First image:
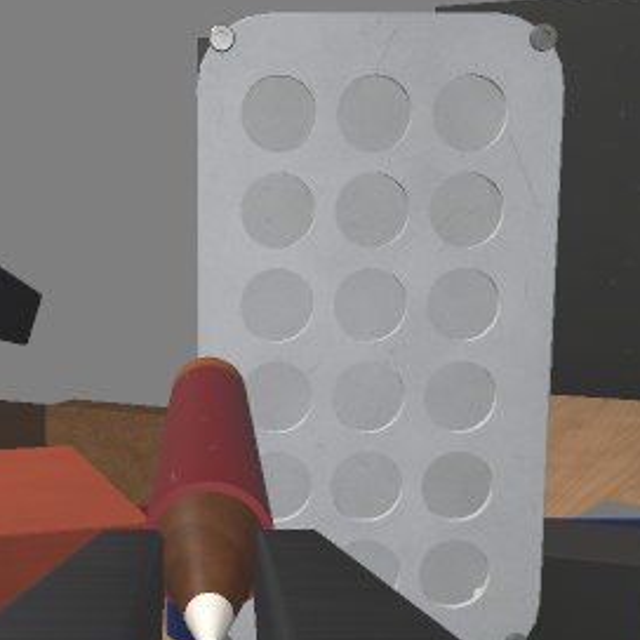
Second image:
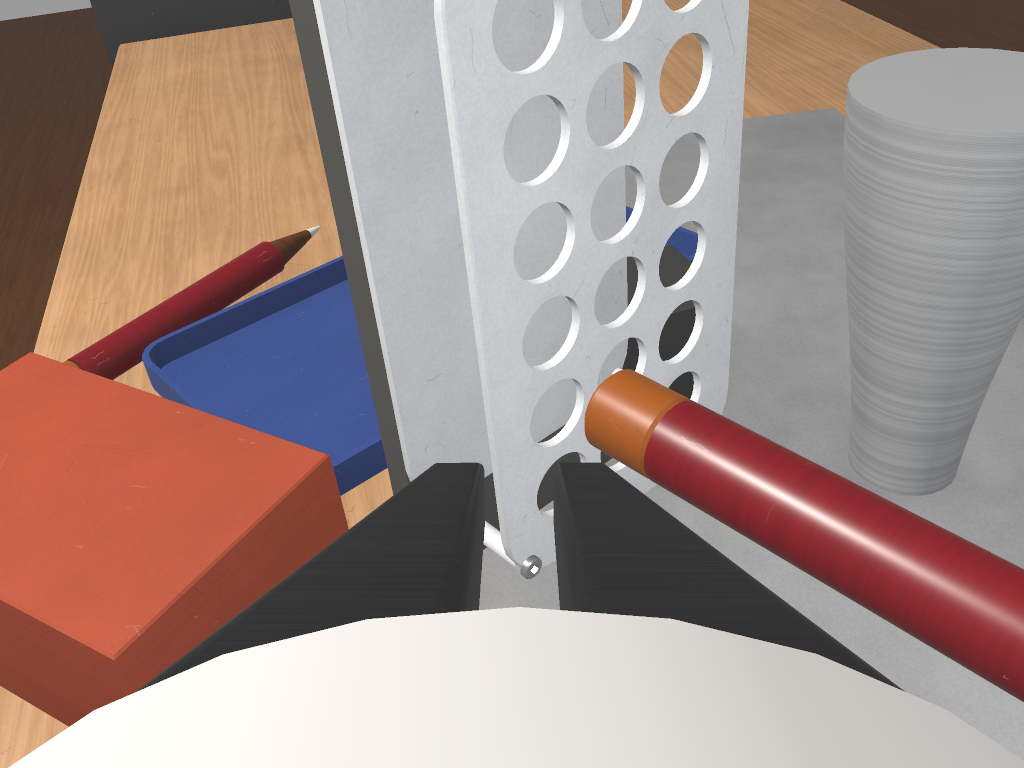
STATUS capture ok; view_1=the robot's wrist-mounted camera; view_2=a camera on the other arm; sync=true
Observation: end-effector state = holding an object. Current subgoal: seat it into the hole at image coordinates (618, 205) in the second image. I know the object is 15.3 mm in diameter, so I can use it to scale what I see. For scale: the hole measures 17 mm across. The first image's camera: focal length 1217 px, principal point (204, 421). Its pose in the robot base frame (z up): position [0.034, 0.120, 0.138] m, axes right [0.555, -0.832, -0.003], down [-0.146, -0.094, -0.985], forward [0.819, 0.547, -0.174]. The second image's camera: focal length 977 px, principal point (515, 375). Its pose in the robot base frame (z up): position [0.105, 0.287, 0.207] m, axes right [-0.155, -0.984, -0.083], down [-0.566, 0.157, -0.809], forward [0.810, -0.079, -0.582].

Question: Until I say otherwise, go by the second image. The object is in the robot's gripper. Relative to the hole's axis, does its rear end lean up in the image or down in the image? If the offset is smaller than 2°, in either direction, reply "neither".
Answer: neither
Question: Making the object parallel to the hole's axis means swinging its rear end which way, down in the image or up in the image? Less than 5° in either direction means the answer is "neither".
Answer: neither
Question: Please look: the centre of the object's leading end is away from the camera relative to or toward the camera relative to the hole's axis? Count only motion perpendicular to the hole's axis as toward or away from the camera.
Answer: Toward
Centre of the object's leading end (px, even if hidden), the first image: (208, 393)
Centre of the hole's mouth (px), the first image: (370, 305)
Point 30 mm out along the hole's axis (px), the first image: (389, 316)
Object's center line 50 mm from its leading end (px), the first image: (208, 438)
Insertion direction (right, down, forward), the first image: [0.00, -0.17, 0.98]
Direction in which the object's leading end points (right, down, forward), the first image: [0.00, -0.17, 0.98]
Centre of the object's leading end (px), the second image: (610, 406)
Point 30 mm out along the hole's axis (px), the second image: (735, 248)
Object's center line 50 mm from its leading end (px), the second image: (861, 545)
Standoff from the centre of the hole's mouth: 32 mm
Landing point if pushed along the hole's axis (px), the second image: (493, 342)
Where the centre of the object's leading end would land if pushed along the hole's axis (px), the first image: (208, 372)
